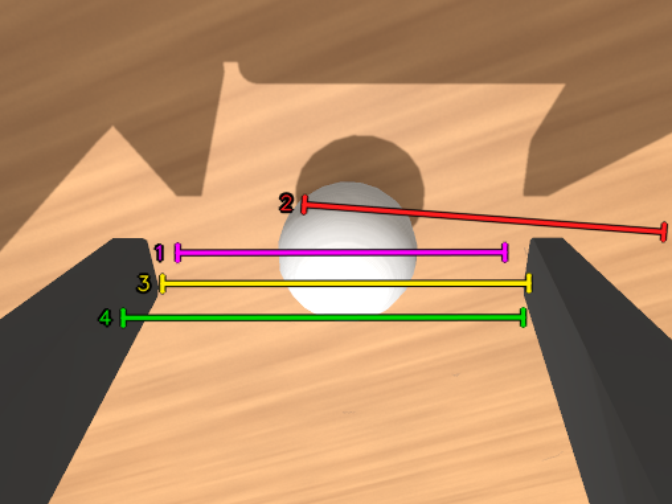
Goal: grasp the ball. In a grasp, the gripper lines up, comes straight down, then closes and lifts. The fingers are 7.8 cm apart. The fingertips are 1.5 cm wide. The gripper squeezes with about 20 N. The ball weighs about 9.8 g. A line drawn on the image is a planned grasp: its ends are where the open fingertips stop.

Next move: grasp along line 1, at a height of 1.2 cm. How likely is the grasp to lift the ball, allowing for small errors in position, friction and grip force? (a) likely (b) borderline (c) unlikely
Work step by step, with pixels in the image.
Open fingertips: [177, 252] and [504, 252]
Way in: clear.
The fingers overlap it by 2.0 cm from their tips.
Width at the pads: 3.0 cm
Once gripped, the pads press on it head-on.
Weight: about 9.8 g
Center of mass: [348, 250], 0.3 cm horizontally from the middle of where it's gripped
The pads can hold that.
Answer: a
